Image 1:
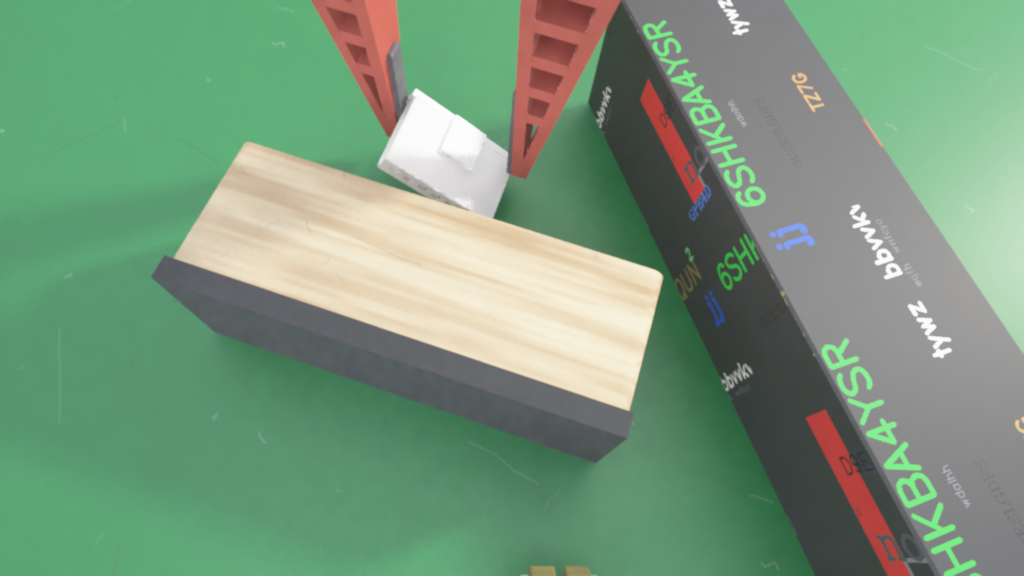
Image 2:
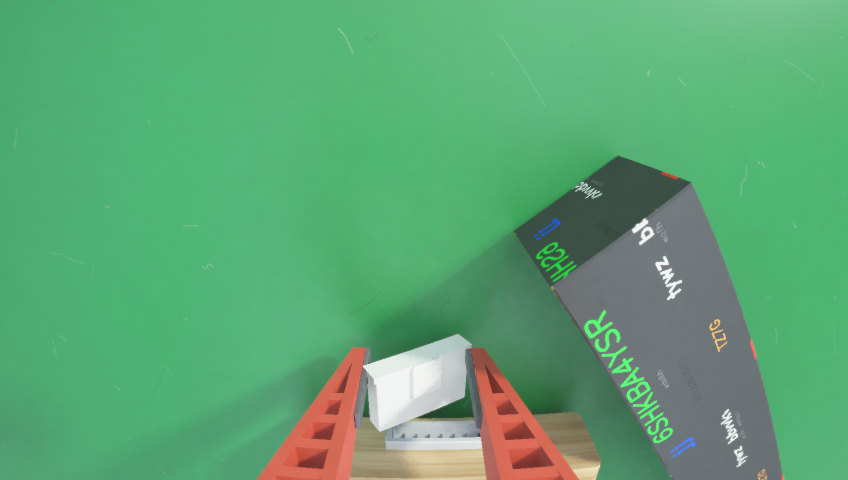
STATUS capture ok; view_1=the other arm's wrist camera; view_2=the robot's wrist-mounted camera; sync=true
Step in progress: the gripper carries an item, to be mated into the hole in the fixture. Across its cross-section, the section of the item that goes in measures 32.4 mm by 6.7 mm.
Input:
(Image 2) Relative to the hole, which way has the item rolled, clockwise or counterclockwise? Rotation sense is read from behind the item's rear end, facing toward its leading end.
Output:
counterclockwise
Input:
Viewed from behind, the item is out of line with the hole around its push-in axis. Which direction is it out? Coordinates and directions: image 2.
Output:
Counterclockwise
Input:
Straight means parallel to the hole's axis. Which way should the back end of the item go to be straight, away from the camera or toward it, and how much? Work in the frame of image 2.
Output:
Away from the camera, 2 degrees.
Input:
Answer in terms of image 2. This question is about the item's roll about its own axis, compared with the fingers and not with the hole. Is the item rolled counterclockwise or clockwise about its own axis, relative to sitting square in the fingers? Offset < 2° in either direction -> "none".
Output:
counterclockwise
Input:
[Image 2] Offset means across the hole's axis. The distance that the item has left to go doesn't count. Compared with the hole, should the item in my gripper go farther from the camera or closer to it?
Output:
It should go closer to the camera.
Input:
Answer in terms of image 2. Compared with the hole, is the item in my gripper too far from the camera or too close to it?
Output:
It's too far from the camera.
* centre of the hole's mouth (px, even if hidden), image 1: (450, 230)
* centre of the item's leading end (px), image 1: (435, 196)
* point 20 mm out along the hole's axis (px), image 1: (476, 167)
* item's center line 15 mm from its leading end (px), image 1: (455, 149)
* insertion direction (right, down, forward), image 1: [-0.31, 0.87, -0.39]
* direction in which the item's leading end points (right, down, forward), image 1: [-0.32, 0.88, -0.35]
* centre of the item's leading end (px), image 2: (418, 408)
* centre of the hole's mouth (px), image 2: (441, 431)
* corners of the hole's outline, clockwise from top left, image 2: (392, 424), (489, 423), (491, 436), (391, 437)
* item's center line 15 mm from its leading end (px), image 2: (419, 372)
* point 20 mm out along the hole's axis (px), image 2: (443, 383)
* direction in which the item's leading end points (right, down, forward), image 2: [0.00, 0.93, 0.36]
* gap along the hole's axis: 0.87 cm
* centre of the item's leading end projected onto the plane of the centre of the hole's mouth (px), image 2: (418, 428)
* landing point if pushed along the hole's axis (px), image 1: (422, 223)
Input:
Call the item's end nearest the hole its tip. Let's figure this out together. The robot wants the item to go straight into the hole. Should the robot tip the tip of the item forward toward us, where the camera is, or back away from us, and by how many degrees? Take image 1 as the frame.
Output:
Forward toward us, 2 degrees.
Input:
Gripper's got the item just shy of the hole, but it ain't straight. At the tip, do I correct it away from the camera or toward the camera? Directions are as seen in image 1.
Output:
Toward
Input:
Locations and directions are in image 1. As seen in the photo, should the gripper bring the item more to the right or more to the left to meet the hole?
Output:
It should bring it more to the right.
